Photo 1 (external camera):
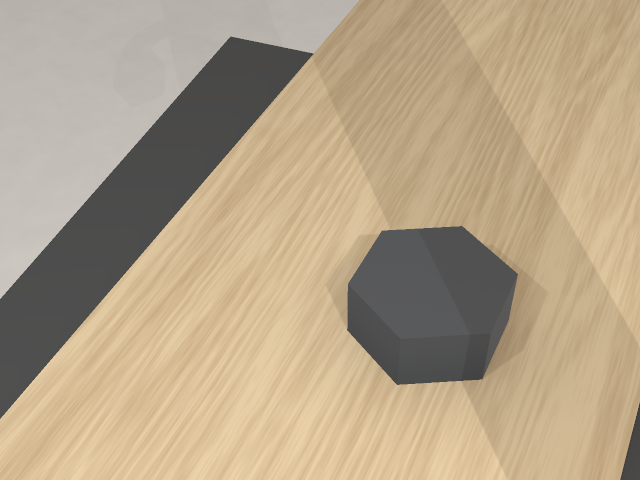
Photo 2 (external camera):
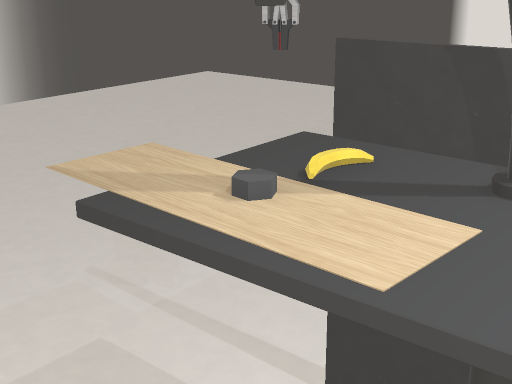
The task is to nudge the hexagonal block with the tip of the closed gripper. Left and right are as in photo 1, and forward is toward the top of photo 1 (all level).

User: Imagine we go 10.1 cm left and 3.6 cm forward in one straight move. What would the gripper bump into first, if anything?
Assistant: Nothing
